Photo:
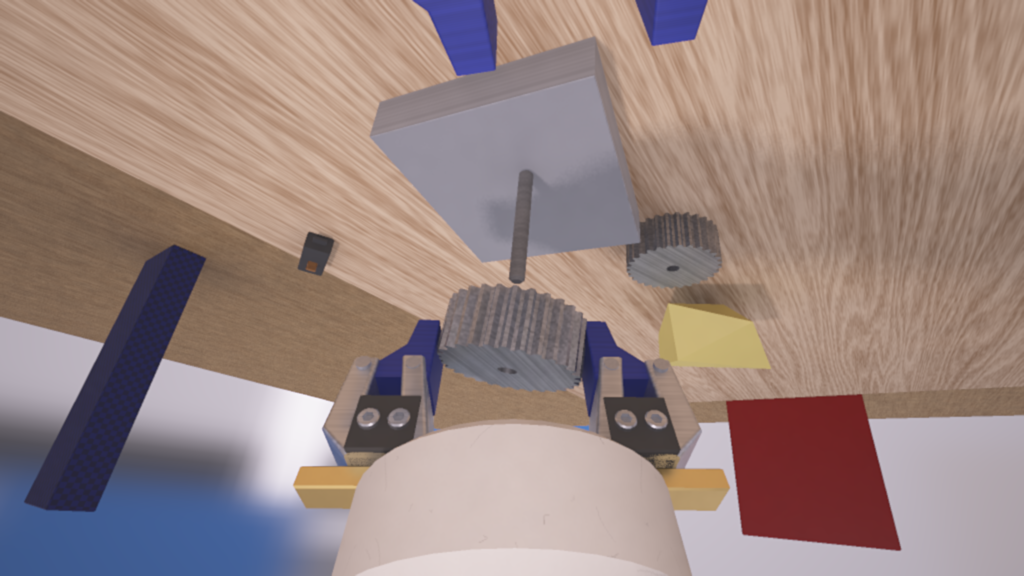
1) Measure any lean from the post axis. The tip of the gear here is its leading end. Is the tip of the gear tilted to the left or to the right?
The tip is tilted to the right.
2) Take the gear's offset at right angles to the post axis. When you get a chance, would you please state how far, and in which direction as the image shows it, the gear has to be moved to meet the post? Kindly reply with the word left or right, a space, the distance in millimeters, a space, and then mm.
left 1.5 mm
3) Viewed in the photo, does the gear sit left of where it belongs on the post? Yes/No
No
